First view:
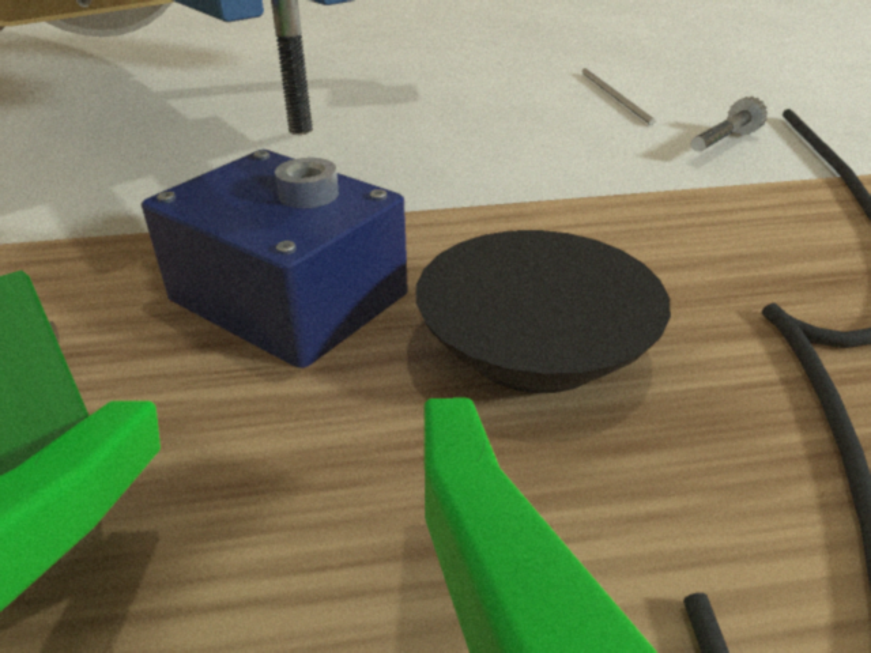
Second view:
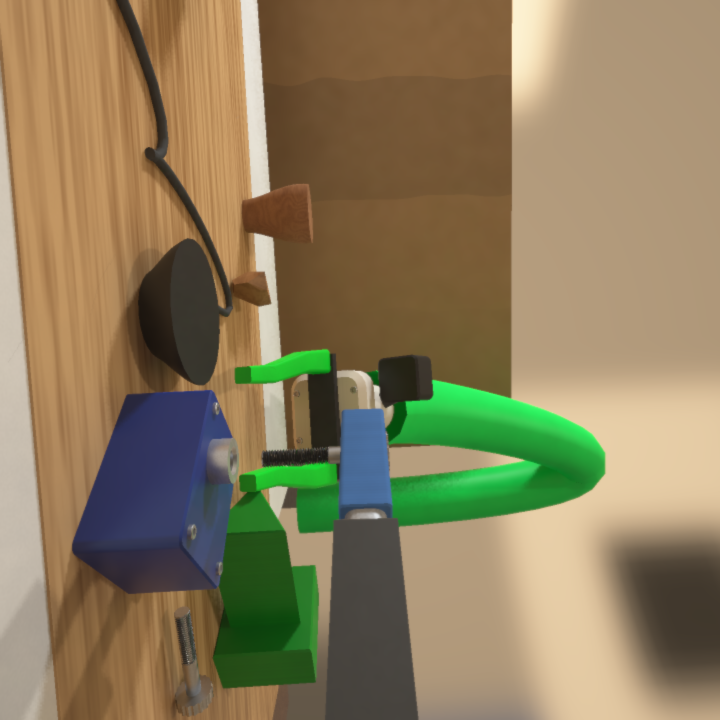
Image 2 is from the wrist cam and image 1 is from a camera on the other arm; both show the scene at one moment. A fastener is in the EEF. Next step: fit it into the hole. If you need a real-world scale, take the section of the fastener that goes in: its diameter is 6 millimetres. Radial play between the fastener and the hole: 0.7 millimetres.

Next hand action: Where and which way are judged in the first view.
It's lined up and straight, so guide it straight in.
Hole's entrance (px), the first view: [305, 169]
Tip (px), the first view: [300, 130]
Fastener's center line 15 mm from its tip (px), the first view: [292, 67]
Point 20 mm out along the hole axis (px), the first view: [295, 89]
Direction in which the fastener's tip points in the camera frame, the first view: [0.01, 0.80, 0.60]
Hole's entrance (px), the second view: [233, 460]
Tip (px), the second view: [262, 459]
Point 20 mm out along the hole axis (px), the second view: [292, 457]
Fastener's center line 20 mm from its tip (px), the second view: [321, 455]
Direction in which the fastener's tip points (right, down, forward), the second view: [-1.00, 0.05, -0.02]
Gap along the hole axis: 10 mm
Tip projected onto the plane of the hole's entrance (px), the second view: [233, 460]
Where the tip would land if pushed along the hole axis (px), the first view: [305, 169]
